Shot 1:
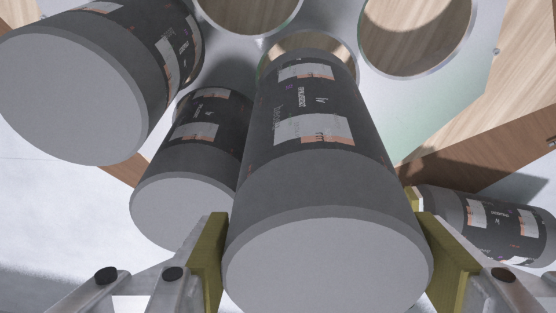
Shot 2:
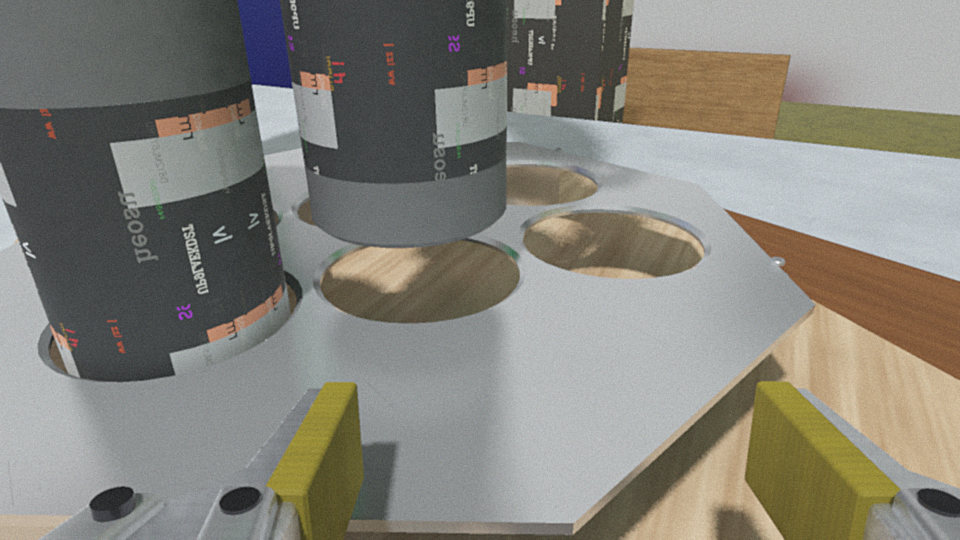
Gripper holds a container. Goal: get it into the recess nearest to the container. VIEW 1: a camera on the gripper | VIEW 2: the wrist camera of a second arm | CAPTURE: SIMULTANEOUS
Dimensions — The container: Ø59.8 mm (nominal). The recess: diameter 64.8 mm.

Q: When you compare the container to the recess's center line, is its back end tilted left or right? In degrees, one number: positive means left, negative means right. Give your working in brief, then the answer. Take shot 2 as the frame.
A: Leading end at (410, 212)
50 mm back along its center line: (398, 41)
If it were straight, that would be at (400, 41)
The difference has a component of 1.3 px left
At about 3.65 px/mm, that's 1.3 / 3.65 = 0.4 mm
Its back end leans asin(0.4 / 50) = 0° that way
Final answer: 0

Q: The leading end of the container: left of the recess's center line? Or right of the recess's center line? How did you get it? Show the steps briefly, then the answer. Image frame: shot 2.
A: Leading end at (410, 212), recess at (421, 268)
Gap along the axis ≈ 19.7 mm
Pushed straight in, it lands at (414, 268)
Its miss has a component of 6.5 px left
Scale that way ≈ 3.07 px/mm
Offset = 6.5 / 3.07 = 2.1 mm
Final answer: Left

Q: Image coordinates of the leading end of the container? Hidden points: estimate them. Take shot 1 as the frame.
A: (305, 96)

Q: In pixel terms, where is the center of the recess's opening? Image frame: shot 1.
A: (307, 83)

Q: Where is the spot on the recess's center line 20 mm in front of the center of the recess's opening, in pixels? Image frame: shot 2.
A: (417, 211)

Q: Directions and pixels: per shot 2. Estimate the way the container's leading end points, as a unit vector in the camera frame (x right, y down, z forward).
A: [0.02, 0.90, 0.44]

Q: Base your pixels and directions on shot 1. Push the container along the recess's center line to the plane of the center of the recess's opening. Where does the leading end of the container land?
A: (304, 83)

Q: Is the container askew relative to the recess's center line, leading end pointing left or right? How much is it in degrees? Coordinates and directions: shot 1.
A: 0°

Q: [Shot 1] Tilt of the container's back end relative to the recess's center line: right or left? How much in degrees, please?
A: 0°
